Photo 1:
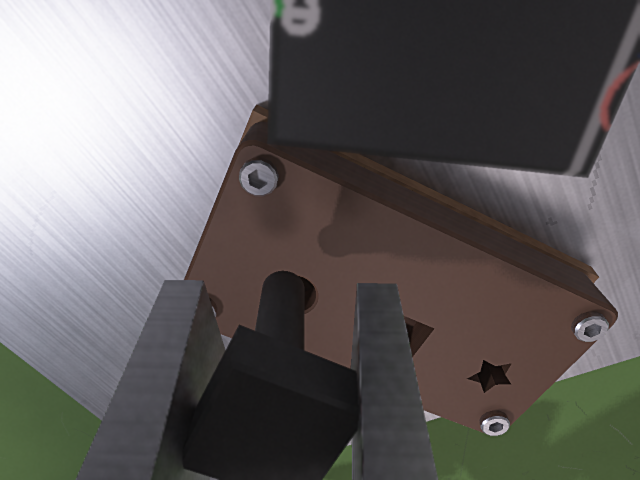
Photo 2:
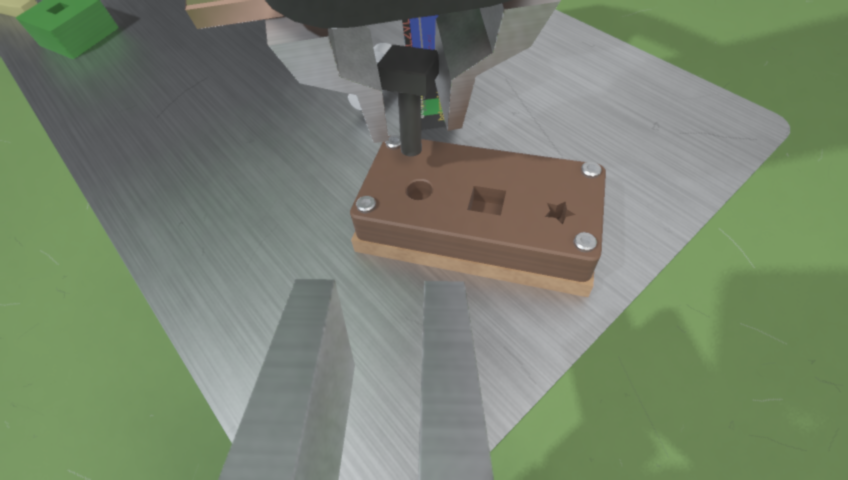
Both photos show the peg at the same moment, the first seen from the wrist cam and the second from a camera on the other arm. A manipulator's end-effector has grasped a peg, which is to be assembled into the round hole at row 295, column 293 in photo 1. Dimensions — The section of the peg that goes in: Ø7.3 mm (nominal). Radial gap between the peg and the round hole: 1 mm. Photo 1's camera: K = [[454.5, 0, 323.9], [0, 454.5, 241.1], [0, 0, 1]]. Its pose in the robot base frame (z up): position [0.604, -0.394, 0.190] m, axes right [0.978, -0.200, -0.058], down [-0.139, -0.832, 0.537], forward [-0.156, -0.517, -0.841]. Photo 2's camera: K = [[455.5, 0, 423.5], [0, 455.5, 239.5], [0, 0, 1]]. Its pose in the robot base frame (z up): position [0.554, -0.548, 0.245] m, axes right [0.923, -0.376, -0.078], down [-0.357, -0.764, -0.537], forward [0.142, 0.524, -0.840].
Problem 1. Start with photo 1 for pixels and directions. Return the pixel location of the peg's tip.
[283, 289]
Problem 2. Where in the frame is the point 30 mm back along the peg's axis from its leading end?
[272, 421]
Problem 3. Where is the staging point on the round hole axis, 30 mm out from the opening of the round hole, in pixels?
[275, 416]
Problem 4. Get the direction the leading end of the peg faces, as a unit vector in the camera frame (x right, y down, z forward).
[-0.04, -0.40, 0.91]
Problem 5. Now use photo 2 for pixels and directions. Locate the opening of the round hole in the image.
[419, 189]
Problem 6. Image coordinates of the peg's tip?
[411, 150]
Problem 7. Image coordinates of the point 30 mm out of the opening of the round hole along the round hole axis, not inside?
[412, 121]
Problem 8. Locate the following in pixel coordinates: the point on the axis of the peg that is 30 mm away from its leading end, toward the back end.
[408, 67]
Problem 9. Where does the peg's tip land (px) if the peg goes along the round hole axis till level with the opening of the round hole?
[413, 172]
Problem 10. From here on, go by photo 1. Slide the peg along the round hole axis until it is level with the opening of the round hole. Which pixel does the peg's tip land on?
[289, 257]
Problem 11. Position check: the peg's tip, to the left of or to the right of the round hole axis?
left
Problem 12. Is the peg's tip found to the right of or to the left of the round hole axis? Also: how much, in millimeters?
left, 2.0 mm
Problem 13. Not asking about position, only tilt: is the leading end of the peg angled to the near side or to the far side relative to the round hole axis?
far side
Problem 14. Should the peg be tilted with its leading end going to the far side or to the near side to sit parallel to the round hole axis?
near side
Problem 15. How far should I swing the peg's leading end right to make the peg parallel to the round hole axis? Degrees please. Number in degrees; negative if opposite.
+3
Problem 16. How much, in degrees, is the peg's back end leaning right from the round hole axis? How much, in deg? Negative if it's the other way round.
+3
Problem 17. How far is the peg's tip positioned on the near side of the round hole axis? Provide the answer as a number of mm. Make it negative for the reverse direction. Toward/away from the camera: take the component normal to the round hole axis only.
+8.8
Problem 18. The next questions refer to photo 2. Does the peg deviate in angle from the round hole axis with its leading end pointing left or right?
left
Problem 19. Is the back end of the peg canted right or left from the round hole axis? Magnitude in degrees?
right, 3°
